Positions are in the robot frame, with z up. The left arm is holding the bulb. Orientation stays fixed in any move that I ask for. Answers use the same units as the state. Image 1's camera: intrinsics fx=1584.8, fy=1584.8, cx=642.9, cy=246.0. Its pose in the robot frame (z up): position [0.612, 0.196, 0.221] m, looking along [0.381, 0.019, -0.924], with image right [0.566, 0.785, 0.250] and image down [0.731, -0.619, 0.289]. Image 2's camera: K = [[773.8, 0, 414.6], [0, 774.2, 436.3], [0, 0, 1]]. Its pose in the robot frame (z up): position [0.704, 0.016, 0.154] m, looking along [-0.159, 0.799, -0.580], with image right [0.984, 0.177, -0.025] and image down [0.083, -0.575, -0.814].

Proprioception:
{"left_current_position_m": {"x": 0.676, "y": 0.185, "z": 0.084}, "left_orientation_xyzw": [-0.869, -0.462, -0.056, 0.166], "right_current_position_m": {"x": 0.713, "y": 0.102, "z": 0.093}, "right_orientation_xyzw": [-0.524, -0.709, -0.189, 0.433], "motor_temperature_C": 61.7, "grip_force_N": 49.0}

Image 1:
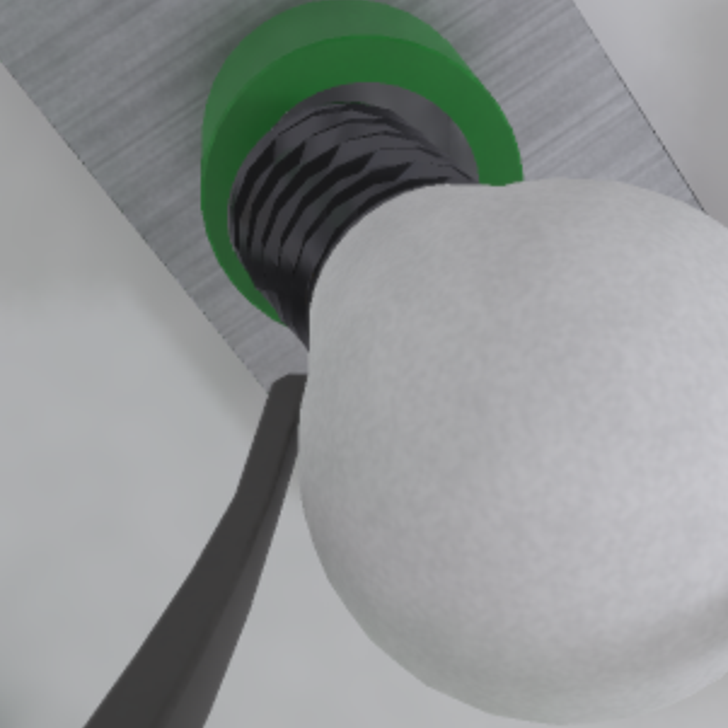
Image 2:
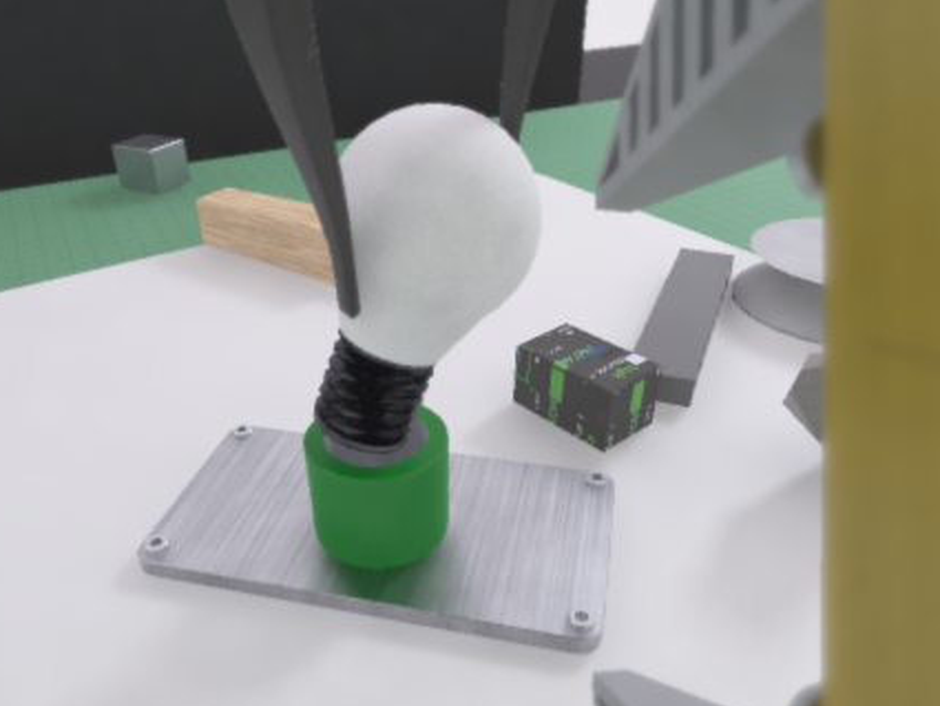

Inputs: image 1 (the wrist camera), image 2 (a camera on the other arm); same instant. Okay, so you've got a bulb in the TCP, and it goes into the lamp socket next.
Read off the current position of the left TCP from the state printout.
{"x": 0.676, "y": 0.185, "z": 0.084}
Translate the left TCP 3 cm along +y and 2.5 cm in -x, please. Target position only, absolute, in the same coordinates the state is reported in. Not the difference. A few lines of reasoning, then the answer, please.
Now at {"x": 0.676, "y": 0.185, "z": 0.084}
Move by {"x": -0.025, "y": 0.030, "z": 0.000}
x: 0.676 - 0.025 = 0.651
y: 0.185 + 0.030 = 0.215
z: 0.084 + 0.000 = 0.084
Answer: {"x": 0.651, "y": 0.215, "z": 0.084}
